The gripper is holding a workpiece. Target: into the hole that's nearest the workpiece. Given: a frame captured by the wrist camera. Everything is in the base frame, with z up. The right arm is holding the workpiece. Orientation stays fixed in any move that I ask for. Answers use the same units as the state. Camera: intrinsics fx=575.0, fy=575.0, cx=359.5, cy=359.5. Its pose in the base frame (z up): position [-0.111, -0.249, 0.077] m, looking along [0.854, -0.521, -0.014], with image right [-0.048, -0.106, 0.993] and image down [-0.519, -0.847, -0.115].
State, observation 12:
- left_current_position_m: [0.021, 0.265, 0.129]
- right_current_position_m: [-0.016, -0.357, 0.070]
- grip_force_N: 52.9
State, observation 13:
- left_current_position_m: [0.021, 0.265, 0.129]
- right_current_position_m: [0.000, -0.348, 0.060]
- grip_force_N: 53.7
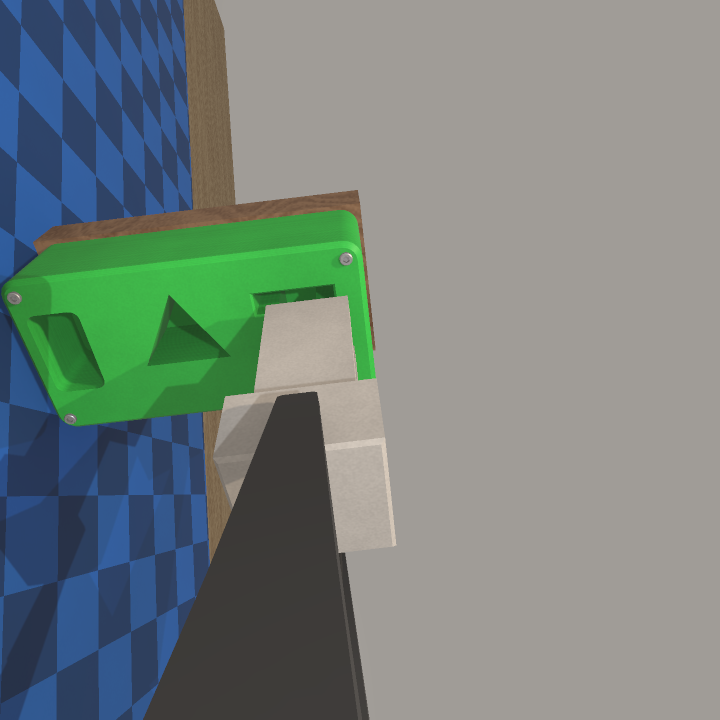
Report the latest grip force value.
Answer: 53.7 N
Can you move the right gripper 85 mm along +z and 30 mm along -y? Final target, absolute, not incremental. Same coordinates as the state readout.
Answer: [0.000, -0.378, 0.145]
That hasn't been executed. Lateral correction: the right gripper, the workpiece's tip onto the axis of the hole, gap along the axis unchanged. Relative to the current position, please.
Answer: [0.000, 0.000, -0.005]
